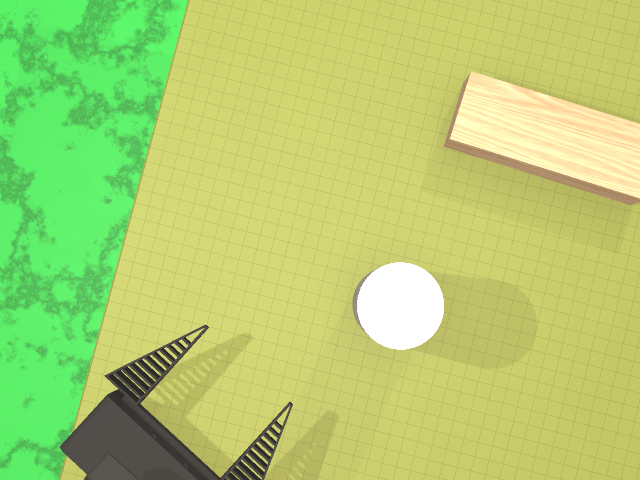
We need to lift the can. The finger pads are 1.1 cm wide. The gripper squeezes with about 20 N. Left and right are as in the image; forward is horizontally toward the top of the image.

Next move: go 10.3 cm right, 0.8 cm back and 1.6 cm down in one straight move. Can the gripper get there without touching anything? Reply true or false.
true
